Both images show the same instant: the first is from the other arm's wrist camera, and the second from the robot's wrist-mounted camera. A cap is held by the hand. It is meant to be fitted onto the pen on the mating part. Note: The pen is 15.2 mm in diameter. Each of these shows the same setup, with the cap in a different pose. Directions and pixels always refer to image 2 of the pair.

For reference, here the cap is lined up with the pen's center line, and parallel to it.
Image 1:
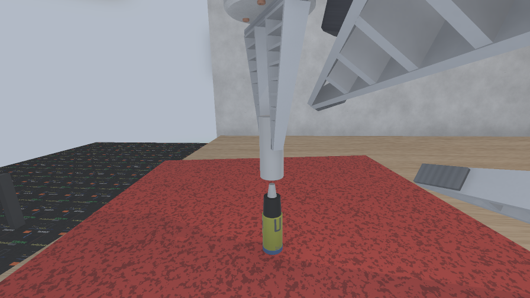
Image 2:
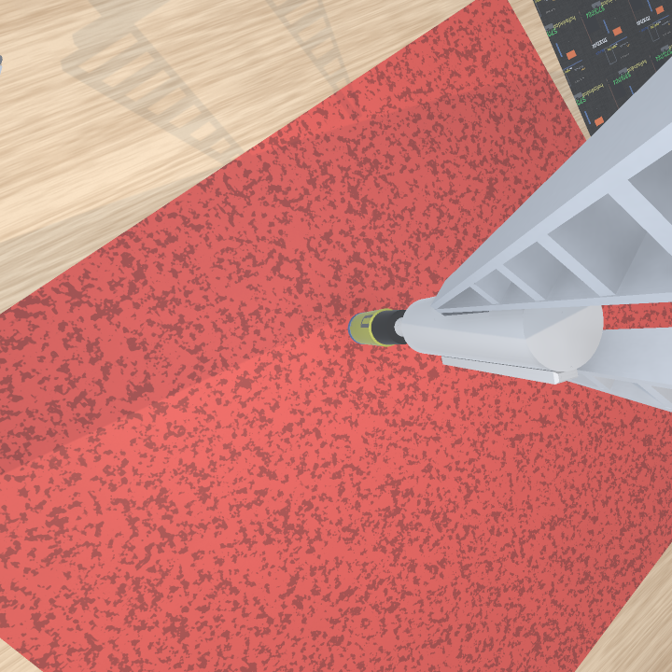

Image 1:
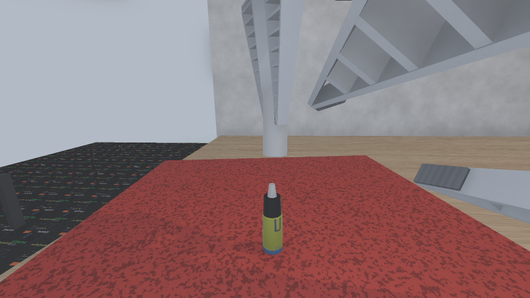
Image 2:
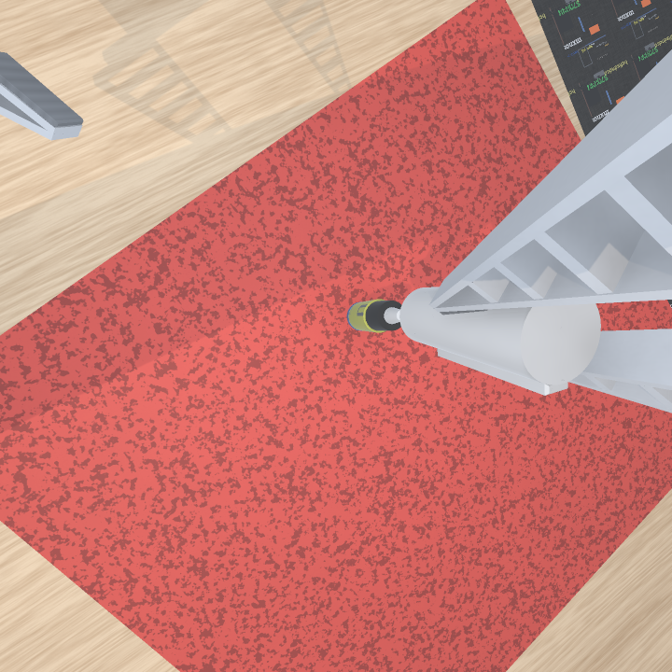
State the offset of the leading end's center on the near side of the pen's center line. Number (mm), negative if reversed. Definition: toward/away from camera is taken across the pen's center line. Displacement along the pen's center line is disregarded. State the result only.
3.0

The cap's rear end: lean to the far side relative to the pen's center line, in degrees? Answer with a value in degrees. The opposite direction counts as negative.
2

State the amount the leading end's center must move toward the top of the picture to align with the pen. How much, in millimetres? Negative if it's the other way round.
0.0
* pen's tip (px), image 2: (401, 315)
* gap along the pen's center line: 24.8 mm

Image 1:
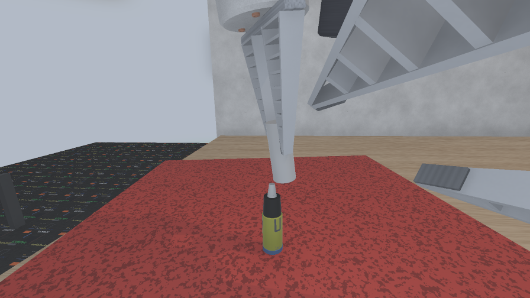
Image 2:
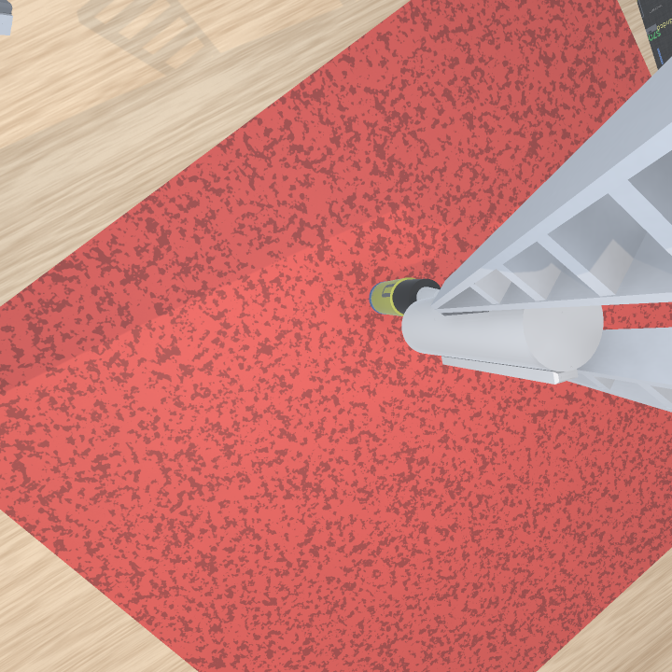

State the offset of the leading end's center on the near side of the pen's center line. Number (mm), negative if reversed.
5.1

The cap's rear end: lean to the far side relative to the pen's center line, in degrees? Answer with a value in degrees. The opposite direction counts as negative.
4

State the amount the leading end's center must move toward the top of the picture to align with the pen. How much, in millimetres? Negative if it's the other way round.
10.4
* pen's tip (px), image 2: (439, 296)
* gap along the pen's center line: 2.6 mm
